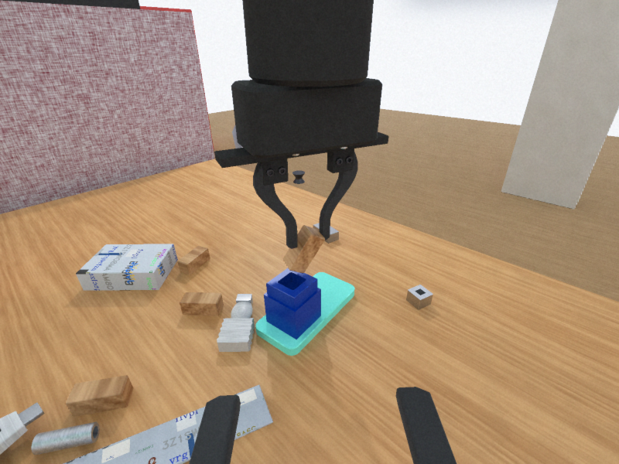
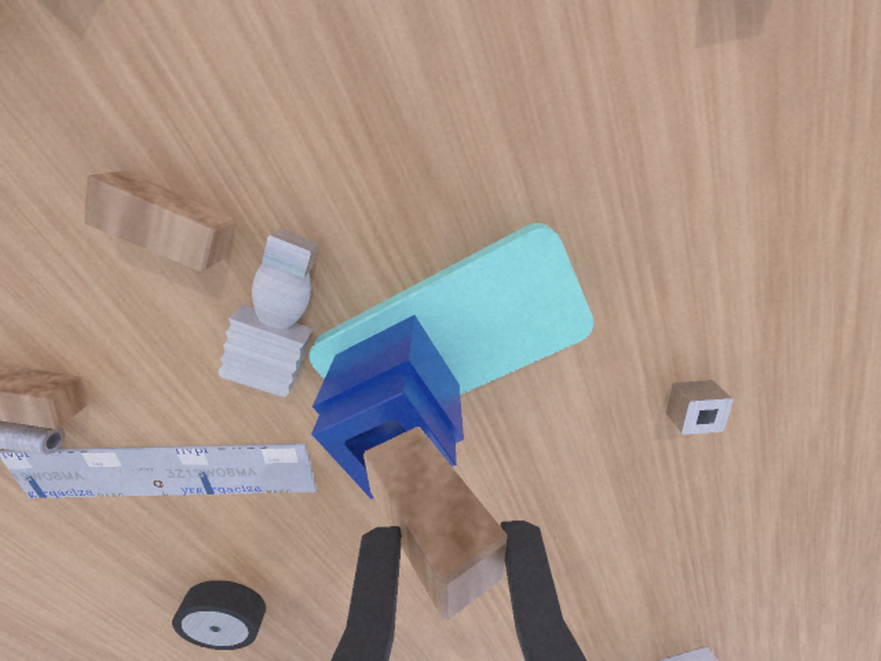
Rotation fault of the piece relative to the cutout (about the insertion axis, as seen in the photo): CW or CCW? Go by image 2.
CW

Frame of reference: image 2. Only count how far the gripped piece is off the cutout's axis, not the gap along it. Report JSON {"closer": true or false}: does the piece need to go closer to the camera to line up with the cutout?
{"closer": false}

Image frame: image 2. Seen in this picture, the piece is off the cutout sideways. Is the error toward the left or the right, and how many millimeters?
Toward the right, 2.3 mm

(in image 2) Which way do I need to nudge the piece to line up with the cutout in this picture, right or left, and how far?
Left, 2.3 mm

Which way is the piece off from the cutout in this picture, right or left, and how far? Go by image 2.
Right, 2.3 mm

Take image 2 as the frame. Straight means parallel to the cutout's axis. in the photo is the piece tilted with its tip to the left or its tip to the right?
left

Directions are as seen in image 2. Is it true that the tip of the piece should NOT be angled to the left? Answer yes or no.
yes
